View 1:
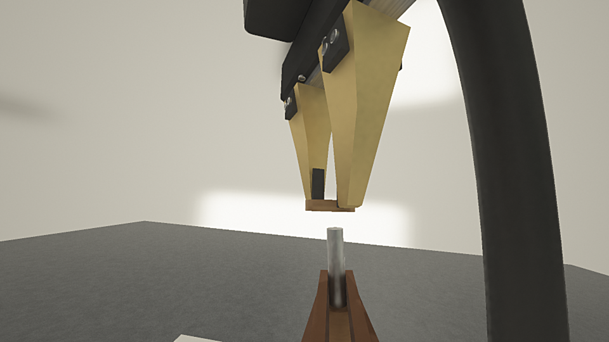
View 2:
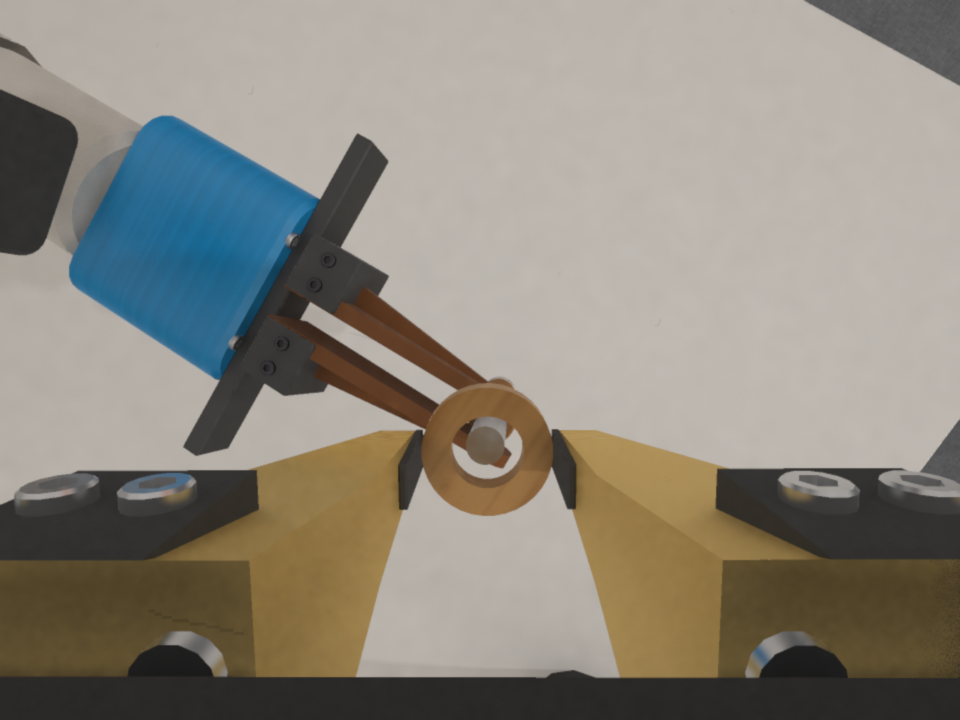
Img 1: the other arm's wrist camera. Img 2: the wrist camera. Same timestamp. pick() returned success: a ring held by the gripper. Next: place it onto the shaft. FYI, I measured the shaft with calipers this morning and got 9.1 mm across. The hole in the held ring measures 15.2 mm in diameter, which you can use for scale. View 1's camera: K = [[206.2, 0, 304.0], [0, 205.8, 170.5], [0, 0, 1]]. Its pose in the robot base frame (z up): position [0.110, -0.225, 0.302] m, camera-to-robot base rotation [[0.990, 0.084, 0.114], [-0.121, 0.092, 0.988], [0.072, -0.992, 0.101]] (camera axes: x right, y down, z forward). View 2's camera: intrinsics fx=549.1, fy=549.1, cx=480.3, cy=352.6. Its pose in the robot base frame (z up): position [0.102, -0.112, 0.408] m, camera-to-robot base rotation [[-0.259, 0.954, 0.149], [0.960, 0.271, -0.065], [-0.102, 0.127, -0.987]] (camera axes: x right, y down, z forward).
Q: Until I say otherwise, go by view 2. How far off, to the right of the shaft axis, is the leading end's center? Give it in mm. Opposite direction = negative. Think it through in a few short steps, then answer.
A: Leading end at [487, 444], shaft at [485, 445]
Gap along the axis ≈ 9.0 mm
Pushed straight on, it lands at [489, 437]
Its miss has a component of 4.1 px right
Scale that way ≈ 4.28 px/mm
Offset = 4.1 / 4.28 = 1.0 mm
=> 1.0
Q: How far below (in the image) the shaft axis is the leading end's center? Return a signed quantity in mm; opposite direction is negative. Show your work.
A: Leading end at [487, 444], shaft at [485, 445]
Gap along the axis ≈ 9.0 mm
Pushed straight on, it lands at [489, 437]
Its miss has a component of 8.7 px toward the top of the picture
Scale that way ≈ 4.26 px/mm
Offset = 8.7 / 4.26 = 2.0 mm
=> -2.0
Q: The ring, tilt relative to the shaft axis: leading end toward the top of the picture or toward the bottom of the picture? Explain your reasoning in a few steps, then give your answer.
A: Leading end at [487, 444]
10 mm back along its center line: [487, 458]
If it were straight, that would be at [484, 454]
The difference has a component of 4.0 px toward the bottom of the picture
At about 5.0 px/mm, that's 4.0 / 5.0 = 0.8 mm
Its back end leans asin(0.8 / 10) = 5° that way, so its leading end points toward the top of the picture
=> up
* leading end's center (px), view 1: [329, 211]
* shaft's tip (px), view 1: [334, 228]
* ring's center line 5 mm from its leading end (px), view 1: [329, 202]
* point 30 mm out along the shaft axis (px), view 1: [332, 173]
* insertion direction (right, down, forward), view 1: [0.03, 0.99, -0.10]
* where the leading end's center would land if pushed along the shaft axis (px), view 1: [330, 228]
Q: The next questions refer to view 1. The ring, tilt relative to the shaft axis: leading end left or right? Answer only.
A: left
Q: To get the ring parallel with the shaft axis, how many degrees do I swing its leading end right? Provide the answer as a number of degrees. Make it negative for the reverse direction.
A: 3
